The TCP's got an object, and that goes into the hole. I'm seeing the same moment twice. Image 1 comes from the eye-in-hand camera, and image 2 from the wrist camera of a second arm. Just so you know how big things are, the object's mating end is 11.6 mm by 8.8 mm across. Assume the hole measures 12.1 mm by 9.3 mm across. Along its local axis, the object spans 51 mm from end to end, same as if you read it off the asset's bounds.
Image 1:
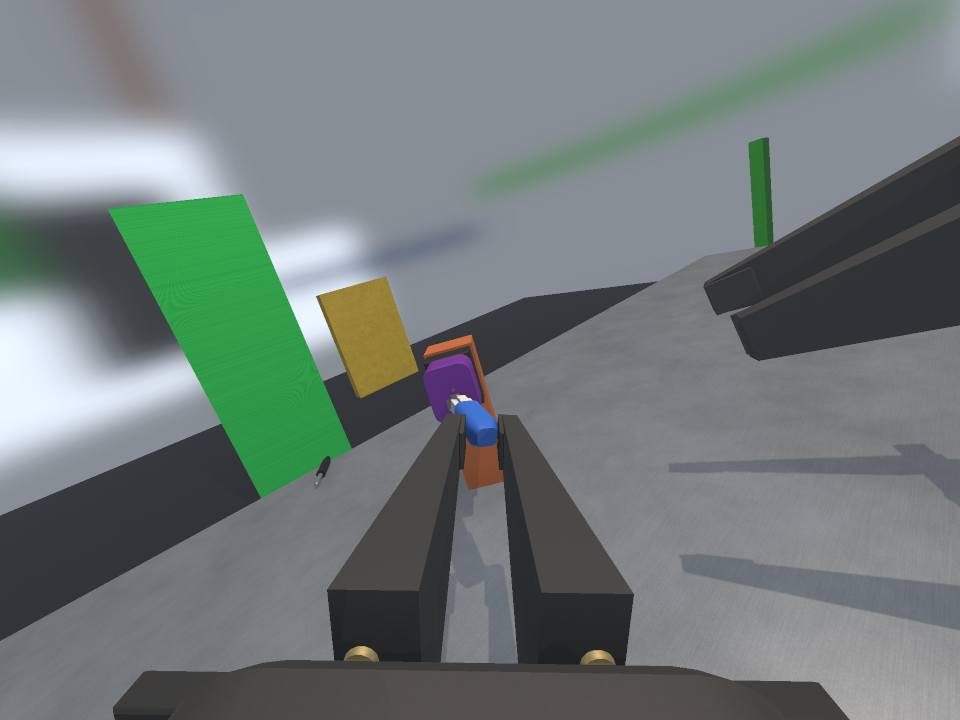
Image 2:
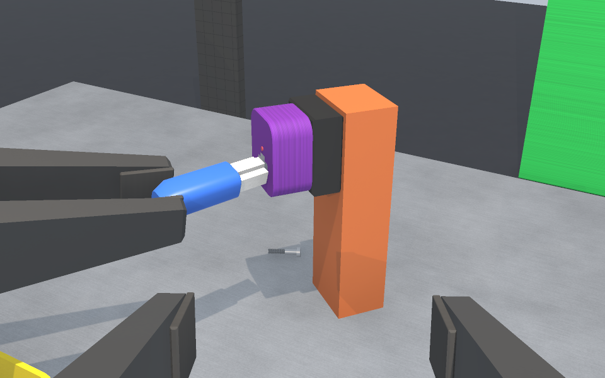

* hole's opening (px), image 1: [457, 402]
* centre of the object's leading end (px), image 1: [460, 404]
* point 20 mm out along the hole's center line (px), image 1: [455, 417]
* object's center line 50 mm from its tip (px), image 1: [487, 436]
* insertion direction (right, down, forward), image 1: [-0.01, -0.28, 0.96]
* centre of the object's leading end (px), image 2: [260, 169]
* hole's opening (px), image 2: [262, 166]
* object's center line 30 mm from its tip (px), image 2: [201, 189]
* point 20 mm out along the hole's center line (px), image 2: [219, 173]
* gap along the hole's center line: 2 mm
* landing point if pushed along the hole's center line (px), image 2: [264, 169]
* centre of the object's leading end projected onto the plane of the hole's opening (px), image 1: [460, 402]

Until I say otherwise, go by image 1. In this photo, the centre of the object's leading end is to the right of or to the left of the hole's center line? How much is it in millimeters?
right, 2 mm

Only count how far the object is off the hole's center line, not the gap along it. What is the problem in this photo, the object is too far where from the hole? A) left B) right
B

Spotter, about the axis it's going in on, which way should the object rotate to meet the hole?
Counterclockwise

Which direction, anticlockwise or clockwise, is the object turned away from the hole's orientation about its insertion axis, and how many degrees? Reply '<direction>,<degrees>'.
clockwise,16

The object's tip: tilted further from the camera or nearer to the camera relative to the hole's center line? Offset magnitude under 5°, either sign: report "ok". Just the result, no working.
further

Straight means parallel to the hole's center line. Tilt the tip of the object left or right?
Right

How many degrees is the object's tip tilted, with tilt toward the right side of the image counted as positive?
-16°

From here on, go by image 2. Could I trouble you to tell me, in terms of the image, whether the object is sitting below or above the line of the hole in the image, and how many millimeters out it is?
Below, 1 mm

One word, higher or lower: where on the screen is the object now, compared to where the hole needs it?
lower
